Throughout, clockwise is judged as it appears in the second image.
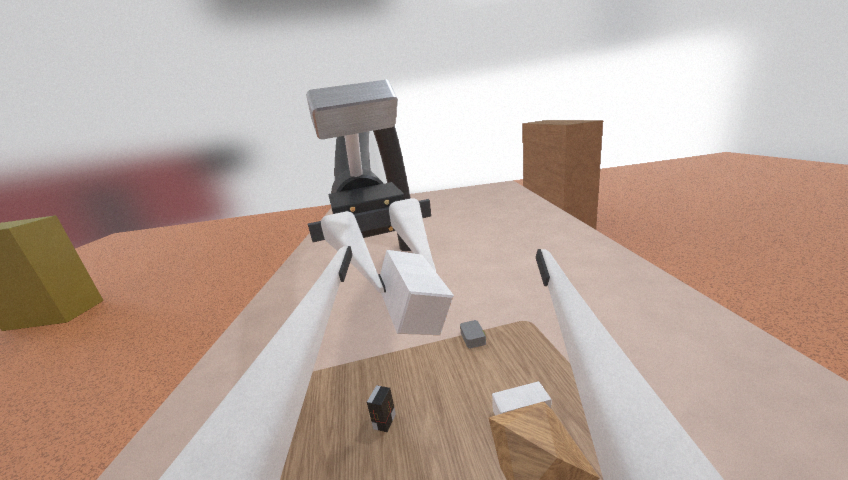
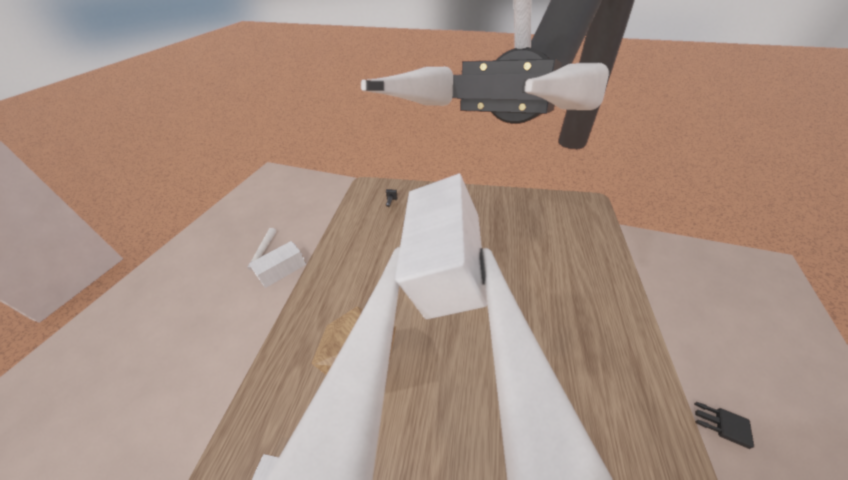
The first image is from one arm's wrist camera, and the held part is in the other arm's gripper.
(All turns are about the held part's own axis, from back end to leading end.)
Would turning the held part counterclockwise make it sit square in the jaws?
No
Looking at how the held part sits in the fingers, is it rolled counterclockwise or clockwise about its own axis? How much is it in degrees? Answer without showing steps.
Counterclockwise, 23.0°
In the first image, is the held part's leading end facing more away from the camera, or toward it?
Toward
